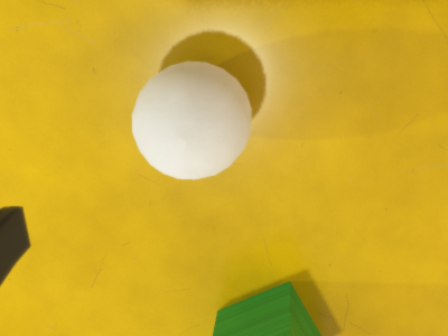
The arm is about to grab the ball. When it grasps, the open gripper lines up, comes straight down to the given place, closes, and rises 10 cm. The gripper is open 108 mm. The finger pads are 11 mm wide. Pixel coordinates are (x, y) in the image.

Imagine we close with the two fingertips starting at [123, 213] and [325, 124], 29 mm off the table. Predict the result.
A finger catches its edge, and pushes it aside.
